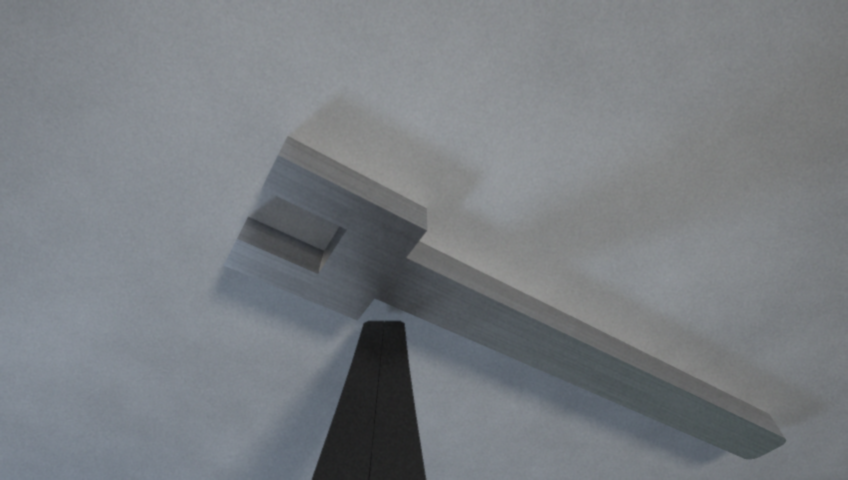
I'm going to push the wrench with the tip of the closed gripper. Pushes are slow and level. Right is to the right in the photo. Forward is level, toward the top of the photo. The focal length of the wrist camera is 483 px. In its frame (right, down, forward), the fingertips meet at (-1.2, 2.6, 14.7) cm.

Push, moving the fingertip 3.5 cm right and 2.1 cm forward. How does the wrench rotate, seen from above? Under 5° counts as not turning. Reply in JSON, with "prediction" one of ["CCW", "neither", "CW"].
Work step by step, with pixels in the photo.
The push goes from (384, 325) to (506, 273).
In the photo, it goes mostly right.
The center of mass is at (540, 336).
The push's line passes above the center of mass.
Pushing right, above the center of mass, turns it clockwise.
Answer: {"prediction": "CW"}

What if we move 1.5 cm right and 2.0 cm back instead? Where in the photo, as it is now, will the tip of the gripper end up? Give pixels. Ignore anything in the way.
(434, 366)
